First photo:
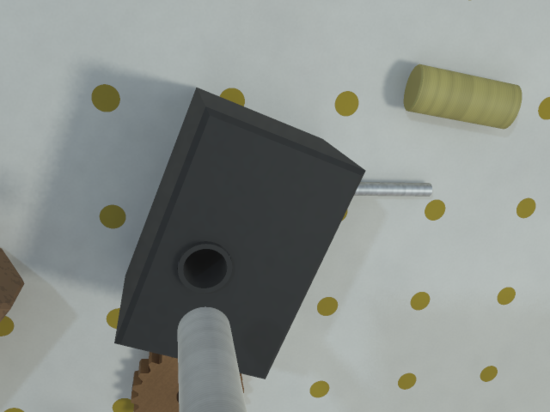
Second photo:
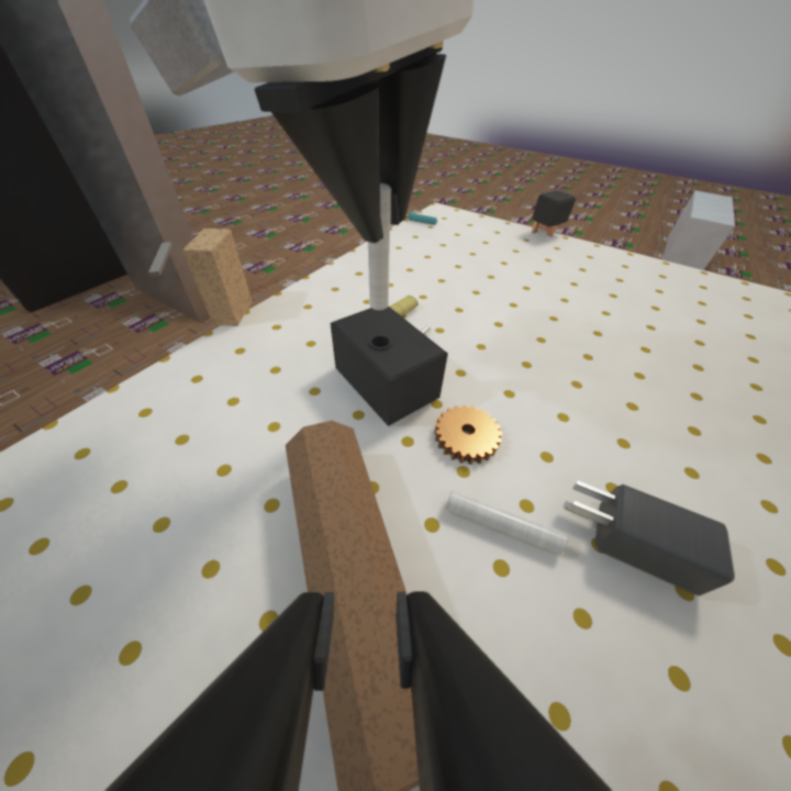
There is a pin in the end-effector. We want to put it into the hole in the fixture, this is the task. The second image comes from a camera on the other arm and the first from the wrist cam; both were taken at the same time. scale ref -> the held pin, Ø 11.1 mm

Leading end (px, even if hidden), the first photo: (203, 328)
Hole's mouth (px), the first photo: (205, 268)
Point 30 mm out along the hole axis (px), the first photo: (215, 332)
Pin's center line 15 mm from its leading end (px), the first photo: (208, 372)
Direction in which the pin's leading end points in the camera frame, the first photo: [-0.18, -0.33, 0.92]
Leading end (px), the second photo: (379, 305)
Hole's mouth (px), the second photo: (380, 341)
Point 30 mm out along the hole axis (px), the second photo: (380, 299)
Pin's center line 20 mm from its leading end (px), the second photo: (378, 272)
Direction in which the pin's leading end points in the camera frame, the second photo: [-0.03, 0.68, 0.73]
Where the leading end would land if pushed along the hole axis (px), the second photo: (379, 343)
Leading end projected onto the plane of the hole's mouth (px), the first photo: (196, 270)
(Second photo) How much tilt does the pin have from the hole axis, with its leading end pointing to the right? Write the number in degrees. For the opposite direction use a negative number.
0
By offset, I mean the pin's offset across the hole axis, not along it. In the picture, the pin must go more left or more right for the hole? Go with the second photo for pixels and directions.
More right
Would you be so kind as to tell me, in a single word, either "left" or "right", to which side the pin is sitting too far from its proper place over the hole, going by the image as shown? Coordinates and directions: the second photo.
left
